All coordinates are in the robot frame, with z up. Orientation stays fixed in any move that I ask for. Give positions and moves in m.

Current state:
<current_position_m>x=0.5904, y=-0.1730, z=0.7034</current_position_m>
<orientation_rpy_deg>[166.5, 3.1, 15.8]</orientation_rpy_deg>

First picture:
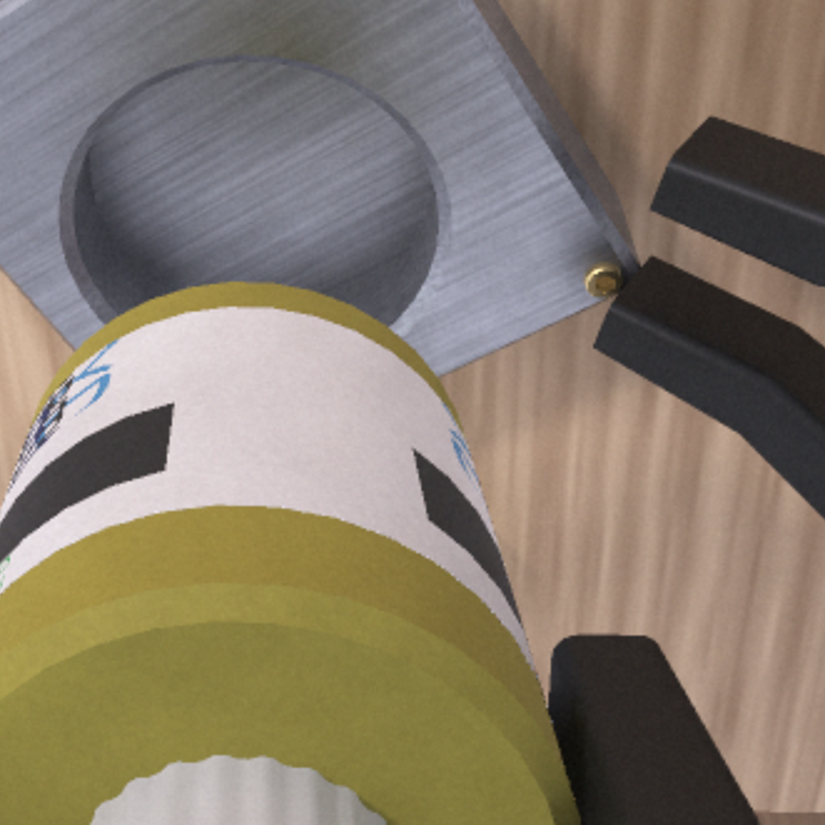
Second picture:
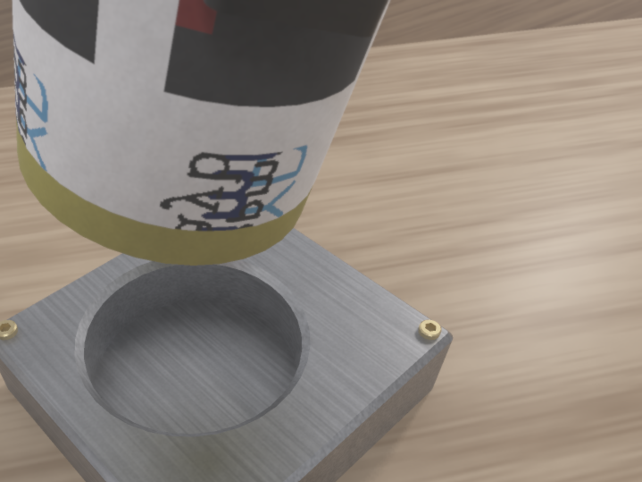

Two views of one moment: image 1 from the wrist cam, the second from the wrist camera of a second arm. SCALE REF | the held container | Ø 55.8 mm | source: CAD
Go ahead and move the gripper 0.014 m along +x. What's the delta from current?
x=0.0140, y=0.0000, z=0.0000
